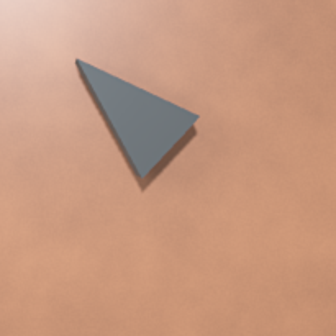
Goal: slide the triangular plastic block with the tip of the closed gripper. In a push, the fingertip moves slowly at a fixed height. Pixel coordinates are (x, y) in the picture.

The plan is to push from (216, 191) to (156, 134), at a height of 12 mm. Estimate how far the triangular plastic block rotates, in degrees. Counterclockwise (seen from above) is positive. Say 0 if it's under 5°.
0
